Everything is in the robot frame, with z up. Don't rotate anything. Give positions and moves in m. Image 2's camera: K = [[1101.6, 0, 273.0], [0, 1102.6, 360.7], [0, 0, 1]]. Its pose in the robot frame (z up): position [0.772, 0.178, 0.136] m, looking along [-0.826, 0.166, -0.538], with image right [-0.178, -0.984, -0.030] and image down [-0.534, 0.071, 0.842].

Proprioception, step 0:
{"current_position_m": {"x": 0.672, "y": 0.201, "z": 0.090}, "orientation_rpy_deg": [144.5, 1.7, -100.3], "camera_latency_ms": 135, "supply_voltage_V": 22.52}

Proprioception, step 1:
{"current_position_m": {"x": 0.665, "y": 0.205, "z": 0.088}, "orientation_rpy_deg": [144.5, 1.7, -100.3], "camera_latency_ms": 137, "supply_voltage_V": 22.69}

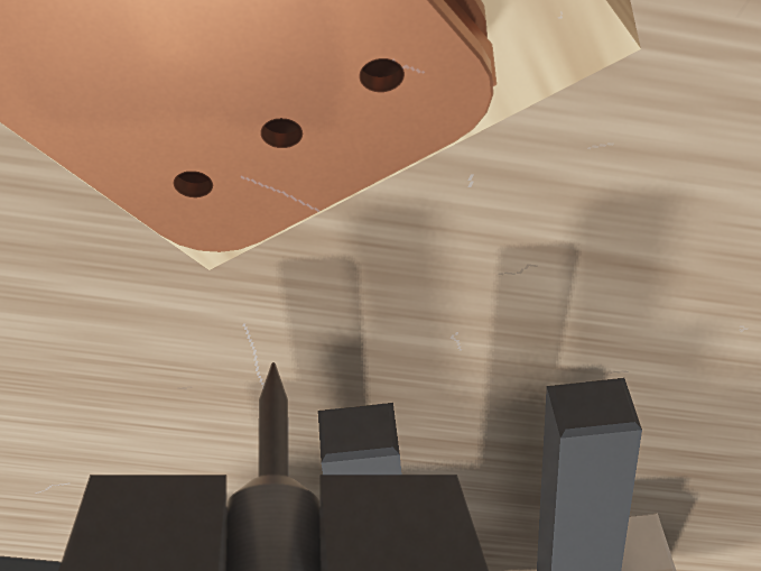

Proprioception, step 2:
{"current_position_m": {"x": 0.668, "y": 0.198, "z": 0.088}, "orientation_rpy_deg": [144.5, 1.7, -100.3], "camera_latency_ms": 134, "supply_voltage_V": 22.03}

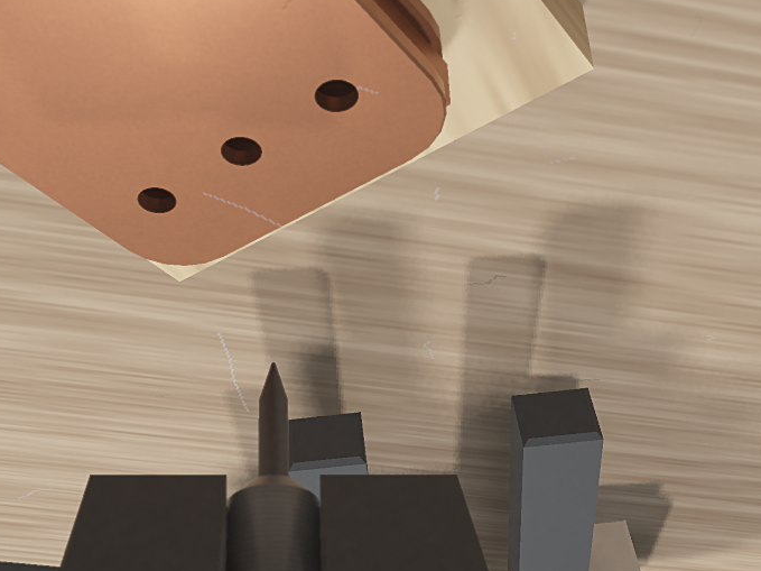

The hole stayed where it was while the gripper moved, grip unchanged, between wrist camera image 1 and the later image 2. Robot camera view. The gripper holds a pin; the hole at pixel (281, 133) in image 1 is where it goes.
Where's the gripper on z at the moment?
0.088
